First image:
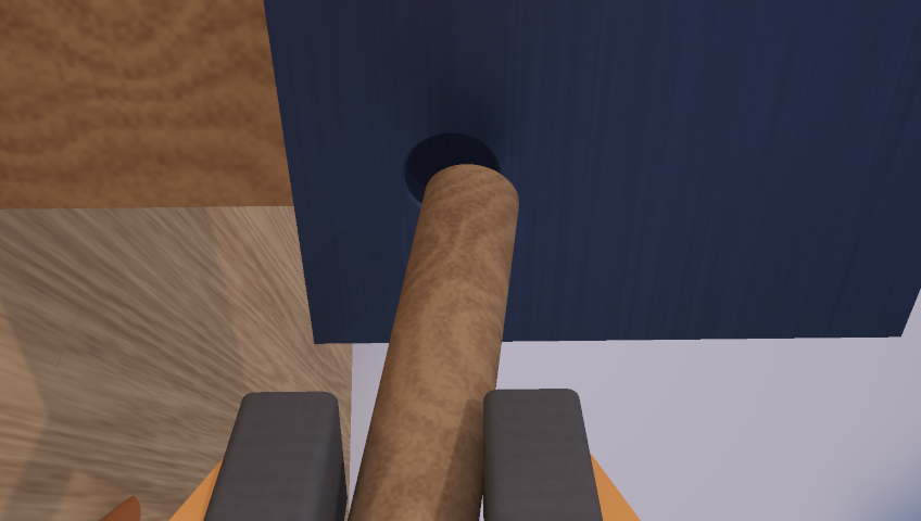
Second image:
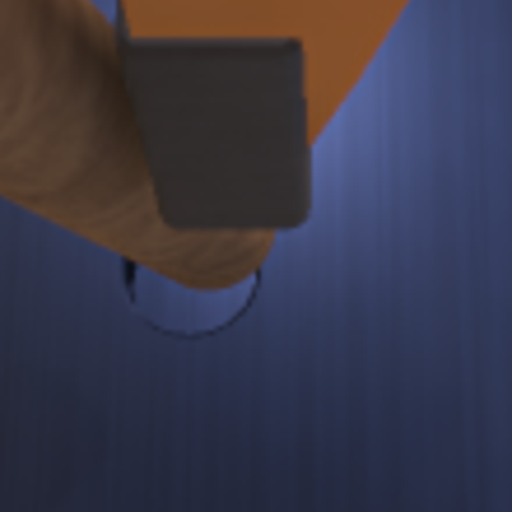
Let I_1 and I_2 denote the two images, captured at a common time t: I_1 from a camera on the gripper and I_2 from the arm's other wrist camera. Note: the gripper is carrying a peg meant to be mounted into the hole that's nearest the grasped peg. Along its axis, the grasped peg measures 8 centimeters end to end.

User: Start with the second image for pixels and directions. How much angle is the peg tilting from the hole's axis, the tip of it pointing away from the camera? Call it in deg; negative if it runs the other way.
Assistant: 5

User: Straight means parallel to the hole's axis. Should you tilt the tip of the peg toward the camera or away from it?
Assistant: toward

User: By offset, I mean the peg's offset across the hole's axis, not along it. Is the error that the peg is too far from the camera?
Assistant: Yes

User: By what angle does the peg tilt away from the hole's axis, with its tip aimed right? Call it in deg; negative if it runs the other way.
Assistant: 10

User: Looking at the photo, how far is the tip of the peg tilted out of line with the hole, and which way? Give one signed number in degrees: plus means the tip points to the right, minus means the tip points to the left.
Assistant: 10°

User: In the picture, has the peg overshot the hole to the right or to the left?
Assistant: It has overshot to the right.

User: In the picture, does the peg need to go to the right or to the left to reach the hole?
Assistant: It needs to go to the left.
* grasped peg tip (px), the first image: (471, 200)
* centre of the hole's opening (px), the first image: (451, 176)
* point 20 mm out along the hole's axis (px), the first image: (451, 259)
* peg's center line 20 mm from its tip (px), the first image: (451, 309)
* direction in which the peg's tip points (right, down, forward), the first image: [0.13, -0.72, 0.69]
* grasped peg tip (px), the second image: (210, 224)
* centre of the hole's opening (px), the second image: (190, 268)
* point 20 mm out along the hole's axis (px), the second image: (167, 207)
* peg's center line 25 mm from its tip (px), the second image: (138, 171)
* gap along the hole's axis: 9 mm
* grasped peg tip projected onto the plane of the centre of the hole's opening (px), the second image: (218, 251)
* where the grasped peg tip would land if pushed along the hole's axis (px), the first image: (470, 165)

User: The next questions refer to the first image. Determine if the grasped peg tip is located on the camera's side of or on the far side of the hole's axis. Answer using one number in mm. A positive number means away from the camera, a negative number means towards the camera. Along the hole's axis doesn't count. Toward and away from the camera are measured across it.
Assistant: -2

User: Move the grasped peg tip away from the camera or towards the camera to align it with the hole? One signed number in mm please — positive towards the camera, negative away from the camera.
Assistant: -2
